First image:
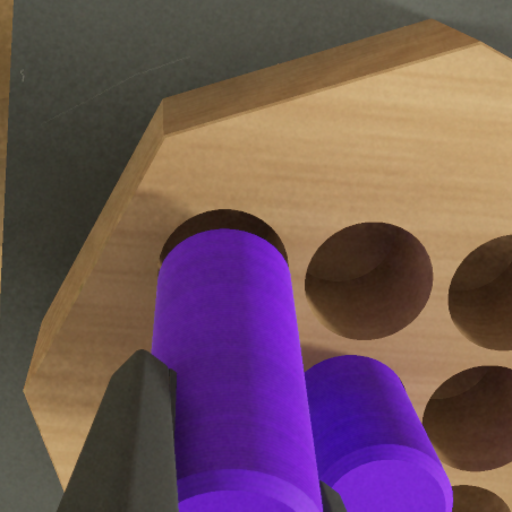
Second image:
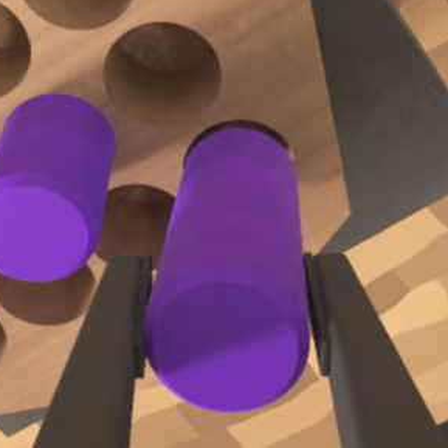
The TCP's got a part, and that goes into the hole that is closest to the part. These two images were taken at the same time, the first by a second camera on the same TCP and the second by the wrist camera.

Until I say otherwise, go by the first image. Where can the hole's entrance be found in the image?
(223, 270)
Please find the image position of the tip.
(224, 279)
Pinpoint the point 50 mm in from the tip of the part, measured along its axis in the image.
(228, 458)
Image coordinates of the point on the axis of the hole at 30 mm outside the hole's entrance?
(234, 336)
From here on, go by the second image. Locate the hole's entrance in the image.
(238, 168)
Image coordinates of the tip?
(239, 178)
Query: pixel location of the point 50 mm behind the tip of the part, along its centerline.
(230, 289)
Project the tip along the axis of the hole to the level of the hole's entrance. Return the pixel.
(239, 167)
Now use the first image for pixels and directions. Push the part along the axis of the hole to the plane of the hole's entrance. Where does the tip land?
(222, 270)
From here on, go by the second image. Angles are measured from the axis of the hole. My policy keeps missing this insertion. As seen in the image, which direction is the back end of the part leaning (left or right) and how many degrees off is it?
Left, 4 degrees
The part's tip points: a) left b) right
b
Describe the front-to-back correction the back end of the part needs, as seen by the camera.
Leaning away from the camera
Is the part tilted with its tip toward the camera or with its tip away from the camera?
It's tilted 11° with its tip away from the camera.
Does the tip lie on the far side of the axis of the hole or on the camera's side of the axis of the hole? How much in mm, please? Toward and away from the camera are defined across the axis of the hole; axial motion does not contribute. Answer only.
Camera's side, 0.1 mm
